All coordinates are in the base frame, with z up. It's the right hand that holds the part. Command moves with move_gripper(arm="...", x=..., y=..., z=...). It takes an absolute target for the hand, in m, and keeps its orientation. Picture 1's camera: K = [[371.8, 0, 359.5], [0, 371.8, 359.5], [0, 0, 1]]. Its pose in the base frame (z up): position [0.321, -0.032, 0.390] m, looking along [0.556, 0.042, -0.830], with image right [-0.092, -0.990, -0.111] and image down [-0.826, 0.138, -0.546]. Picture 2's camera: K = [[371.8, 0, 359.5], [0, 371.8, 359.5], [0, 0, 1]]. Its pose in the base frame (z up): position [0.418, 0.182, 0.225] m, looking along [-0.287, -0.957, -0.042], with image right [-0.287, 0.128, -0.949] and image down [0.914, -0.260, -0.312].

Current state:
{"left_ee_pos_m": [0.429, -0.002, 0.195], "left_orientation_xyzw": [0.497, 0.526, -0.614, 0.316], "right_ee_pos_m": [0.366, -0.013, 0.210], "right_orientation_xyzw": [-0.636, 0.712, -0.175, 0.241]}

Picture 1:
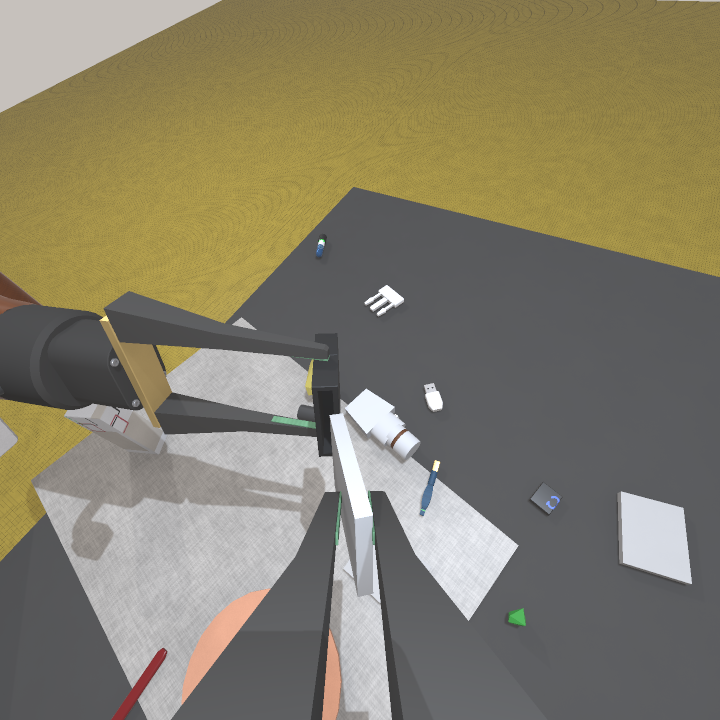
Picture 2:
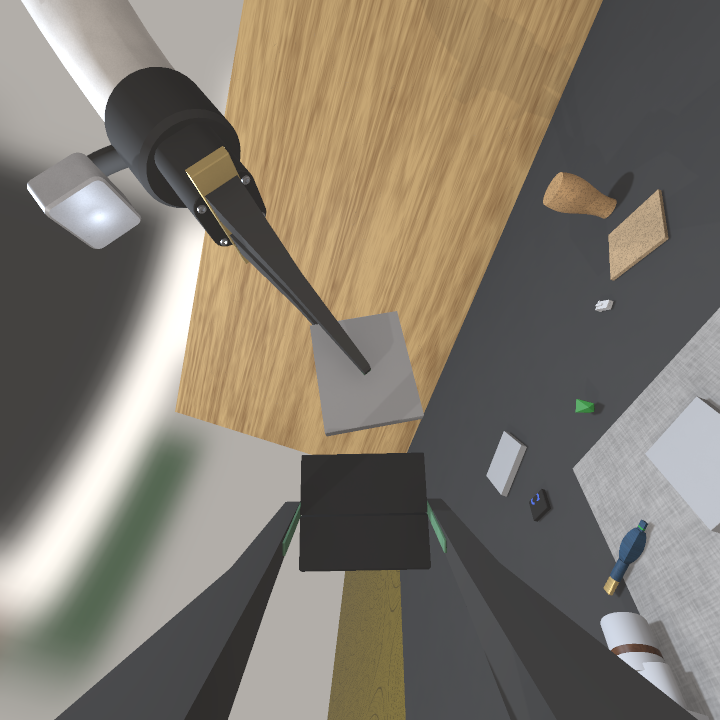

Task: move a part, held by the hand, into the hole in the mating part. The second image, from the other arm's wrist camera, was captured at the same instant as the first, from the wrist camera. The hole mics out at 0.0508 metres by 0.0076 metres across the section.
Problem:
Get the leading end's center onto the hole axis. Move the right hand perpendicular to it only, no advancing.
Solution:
move_gripper(arm="right", x=0.368, y=-0.008, z=0.217)
